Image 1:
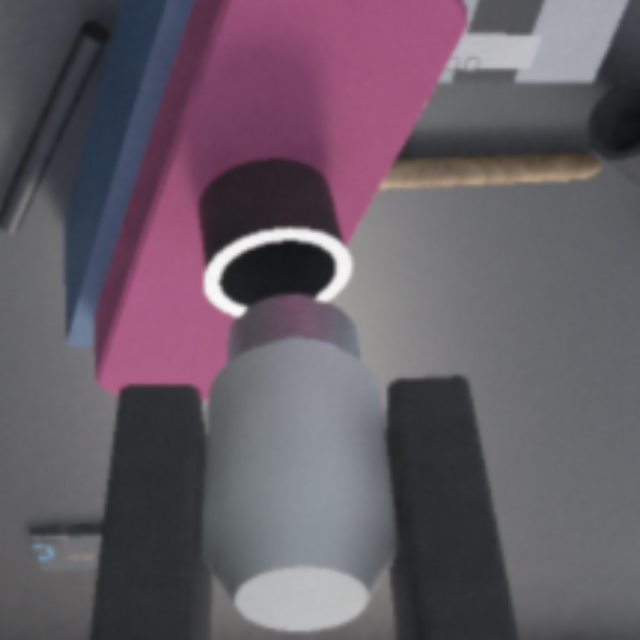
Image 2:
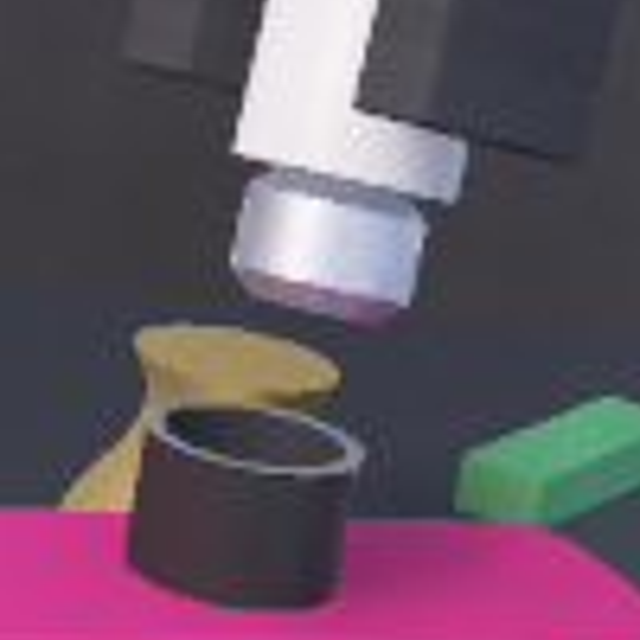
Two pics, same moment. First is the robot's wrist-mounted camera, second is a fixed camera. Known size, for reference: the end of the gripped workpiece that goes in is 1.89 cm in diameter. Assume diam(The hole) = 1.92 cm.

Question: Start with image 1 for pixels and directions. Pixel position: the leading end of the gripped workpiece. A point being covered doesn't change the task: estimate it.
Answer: (292, 329)
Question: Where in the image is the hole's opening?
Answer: (278, 276)
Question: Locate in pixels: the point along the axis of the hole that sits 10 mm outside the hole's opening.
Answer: (288, 328)
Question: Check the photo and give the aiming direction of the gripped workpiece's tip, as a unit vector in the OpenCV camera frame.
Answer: [-0.06, -0.52, 0.85]
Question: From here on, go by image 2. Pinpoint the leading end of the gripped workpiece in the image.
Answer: (312, 310)
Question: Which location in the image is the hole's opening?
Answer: (254, 436)
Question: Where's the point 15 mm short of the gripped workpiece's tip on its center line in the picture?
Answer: (345, 168)
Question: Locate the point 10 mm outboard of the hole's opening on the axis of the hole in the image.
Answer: (271, 344)
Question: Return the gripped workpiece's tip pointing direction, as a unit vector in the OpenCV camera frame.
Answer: [-0.23, 0.97, 0.02]
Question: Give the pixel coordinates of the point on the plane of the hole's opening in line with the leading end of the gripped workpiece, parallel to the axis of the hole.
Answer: (289, 432)
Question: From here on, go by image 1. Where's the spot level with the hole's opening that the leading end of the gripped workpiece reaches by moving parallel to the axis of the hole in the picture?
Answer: (278, 256)
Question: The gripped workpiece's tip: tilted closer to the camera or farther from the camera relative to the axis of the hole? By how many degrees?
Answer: 12.8 degrees farther
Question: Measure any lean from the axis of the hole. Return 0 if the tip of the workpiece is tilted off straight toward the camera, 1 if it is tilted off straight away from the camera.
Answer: 1
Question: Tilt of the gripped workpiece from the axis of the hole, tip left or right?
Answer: right
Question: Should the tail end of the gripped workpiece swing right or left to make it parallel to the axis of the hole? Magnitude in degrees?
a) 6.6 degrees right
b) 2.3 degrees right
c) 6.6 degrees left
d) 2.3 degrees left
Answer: a
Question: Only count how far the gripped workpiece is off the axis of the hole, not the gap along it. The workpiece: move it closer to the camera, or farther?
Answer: Farther
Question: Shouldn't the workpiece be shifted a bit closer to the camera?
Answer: No
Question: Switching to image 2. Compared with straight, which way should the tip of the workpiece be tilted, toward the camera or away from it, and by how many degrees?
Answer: Away from the camera, 14.1°
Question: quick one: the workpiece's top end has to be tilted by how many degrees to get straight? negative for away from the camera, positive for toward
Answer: +14.1°
